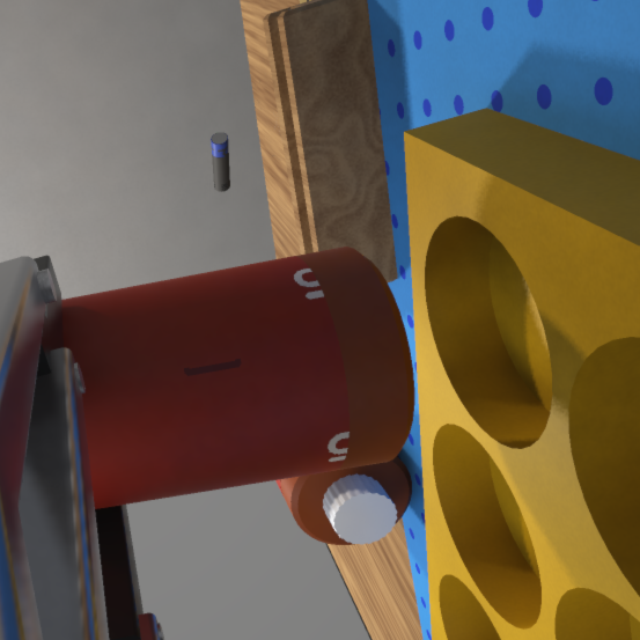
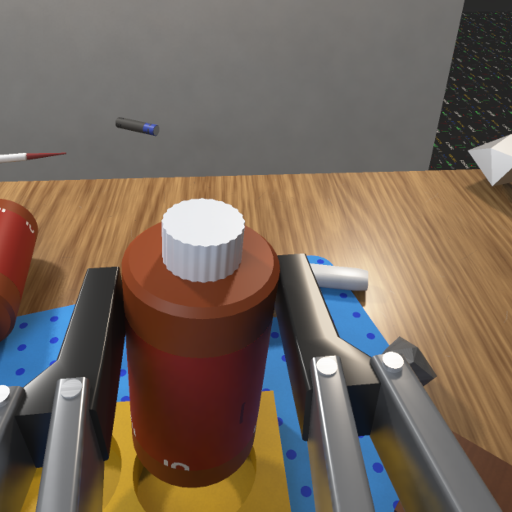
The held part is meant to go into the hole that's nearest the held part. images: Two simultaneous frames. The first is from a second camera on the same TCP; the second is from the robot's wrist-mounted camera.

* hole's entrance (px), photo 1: (479, 332)
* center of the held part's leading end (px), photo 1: (370, 352)
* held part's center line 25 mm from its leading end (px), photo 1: (247, 373)
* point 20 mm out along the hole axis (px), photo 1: (377, 357)
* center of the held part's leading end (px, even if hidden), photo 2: (194, 429)
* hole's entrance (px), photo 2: (195, 464)
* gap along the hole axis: 21.0 mm
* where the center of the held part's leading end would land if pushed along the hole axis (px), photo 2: (197, 461)
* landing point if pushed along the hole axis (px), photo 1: (476, 325)

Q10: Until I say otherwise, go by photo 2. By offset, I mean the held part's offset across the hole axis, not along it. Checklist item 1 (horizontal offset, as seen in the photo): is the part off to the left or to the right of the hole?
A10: Right

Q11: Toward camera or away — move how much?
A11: 0.9 mm toward the camera.

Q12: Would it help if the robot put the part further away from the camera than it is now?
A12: No

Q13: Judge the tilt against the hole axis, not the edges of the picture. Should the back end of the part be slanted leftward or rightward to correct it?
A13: It should be slanted leftward.

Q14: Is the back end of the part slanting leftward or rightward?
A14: It slants rightward.
